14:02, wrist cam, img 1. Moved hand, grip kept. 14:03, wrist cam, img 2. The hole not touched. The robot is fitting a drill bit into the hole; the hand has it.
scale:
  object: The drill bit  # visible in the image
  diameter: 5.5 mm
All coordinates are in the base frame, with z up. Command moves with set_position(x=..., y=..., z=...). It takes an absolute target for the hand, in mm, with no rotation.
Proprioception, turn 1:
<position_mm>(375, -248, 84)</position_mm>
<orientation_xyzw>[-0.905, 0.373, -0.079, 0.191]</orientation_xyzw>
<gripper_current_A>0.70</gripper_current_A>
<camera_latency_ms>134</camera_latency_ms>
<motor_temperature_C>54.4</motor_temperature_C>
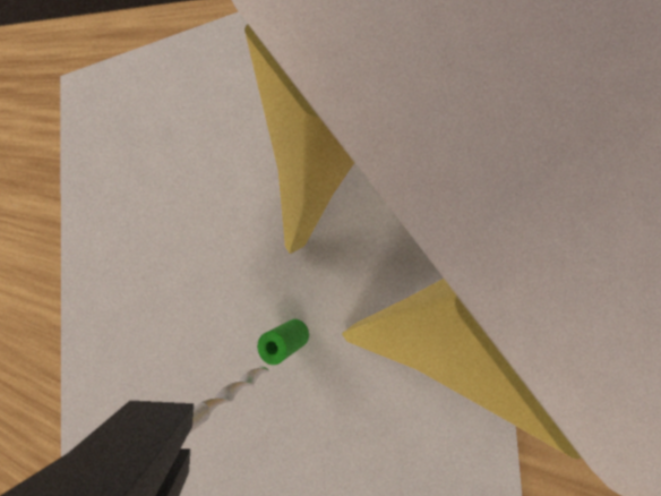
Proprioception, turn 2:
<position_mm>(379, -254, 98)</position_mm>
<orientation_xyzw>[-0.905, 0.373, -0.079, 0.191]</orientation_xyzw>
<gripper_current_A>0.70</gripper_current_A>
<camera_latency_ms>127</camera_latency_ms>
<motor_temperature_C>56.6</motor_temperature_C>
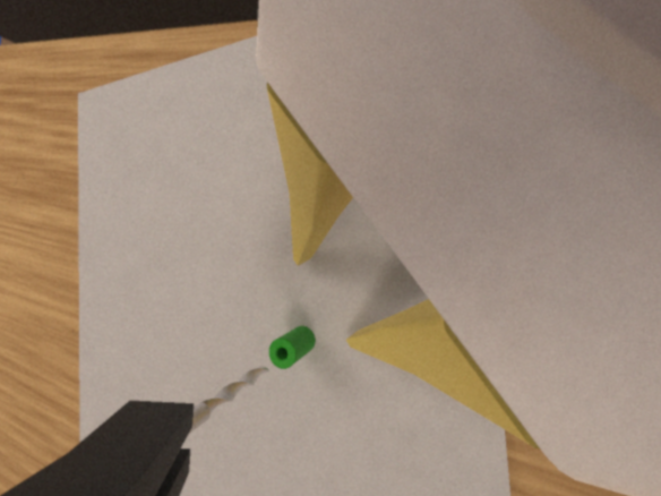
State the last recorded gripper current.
0.70 A
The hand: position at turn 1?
(375, -248, 84)
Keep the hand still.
set_position(x=379, y=-254, z=98)
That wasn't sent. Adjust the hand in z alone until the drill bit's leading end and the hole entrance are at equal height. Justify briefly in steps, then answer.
Now at (379, -254, 98)
Move by (0, 0, -20)
x: 379 + 0 = 379
y: -254 + 0 = -254
z: 98 - 20 = 78
=> set_position(x=379, y=-254, z=78)
